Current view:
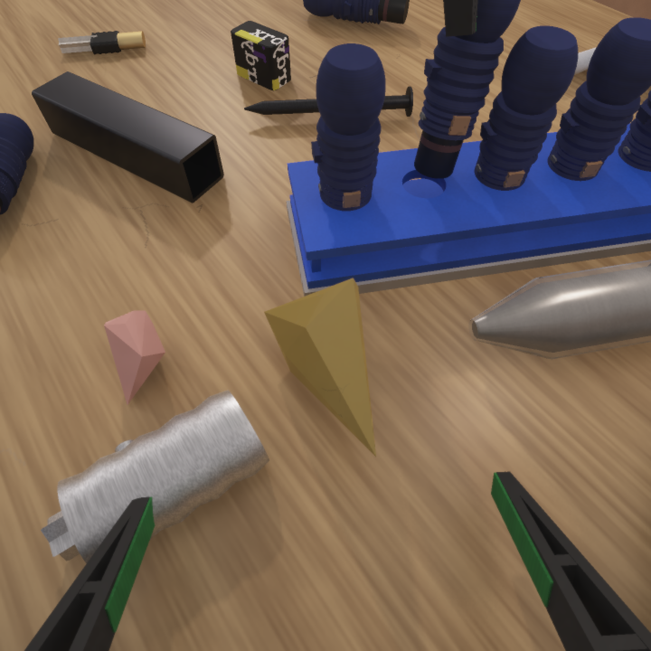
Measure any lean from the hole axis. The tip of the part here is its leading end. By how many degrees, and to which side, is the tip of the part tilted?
3° to the left
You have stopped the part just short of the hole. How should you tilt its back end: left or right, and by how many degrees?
Left, 3°
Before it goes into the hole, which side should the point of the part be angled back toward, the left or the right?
It should be angled back toward the right.
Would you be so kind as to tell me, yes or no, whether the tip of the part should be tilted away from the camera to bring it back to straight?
Yes
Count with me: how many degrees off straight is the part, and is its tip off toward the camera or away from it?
11 degrees, toward the camera.
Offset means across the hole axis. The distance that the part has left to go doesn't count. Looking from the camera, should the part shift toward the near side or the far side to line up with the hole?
Near side
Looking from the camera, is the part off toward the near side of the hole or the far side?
Far side
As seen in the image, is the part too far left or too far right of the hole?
Too far right
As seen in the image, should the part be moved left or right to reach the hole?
Left
